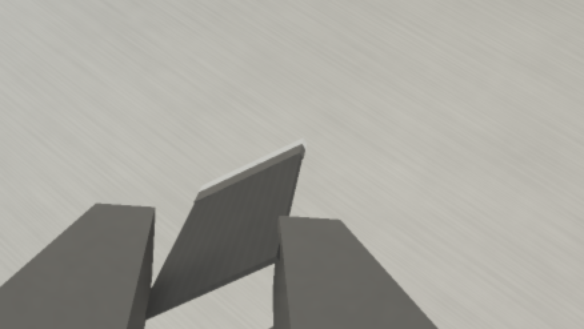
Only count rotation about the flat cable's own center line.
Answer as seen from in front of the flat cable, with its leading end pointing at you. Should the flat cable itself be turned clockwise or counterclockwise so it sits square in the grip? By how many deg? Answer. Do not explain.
Counterclockwise, 30.8°
